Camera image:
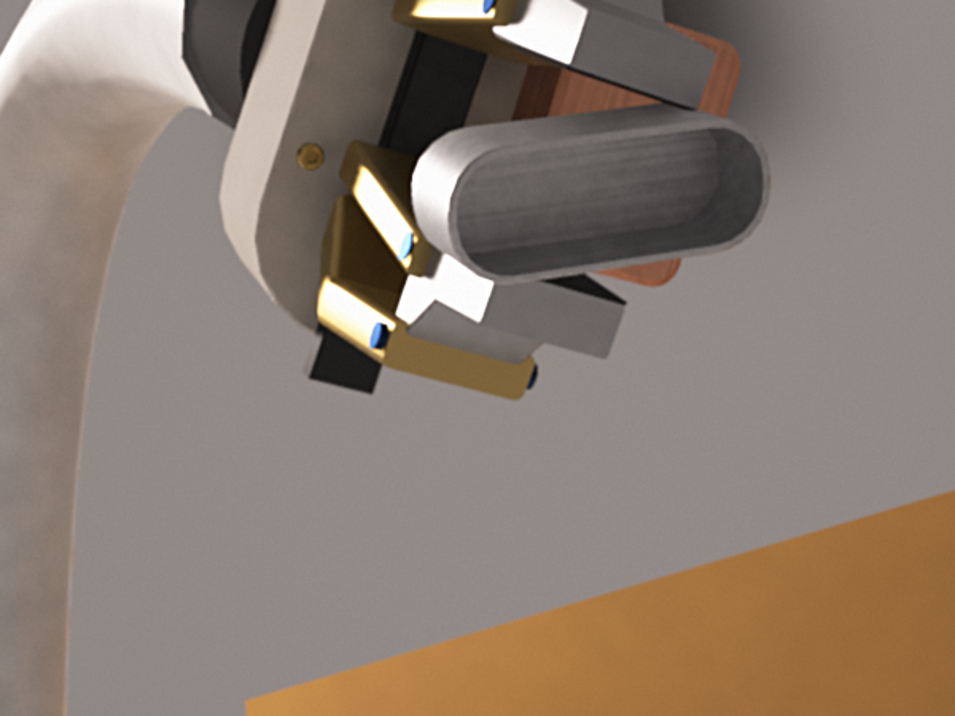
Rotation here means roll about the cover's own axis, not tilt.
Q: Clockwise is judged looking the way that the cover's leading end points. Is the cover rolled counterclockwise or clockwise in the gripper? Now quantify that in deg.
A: 24° clockwise
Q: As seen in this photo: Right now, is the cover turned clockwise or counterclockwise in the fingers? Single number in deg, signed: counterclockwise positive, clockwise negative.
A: 24
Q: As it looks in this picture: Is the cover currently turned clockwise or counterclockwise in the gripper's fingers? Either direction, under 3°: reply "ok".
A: counterclockwise
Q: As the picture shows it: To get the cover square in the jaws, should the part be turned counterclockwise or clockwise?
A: clockwise
